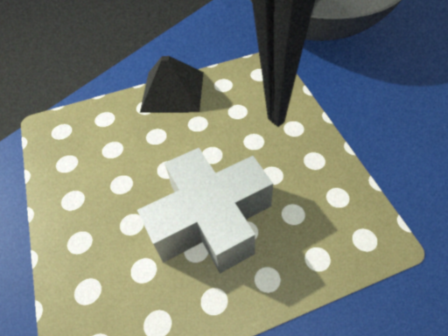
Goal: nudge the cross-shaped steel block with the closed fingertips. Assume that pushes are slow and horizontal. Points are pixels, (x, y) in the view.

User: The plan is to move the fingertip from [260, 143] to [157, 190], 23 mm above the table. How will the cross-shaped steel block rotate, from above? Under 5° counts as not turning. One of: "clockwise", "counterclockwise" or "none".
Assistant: counterclockwise
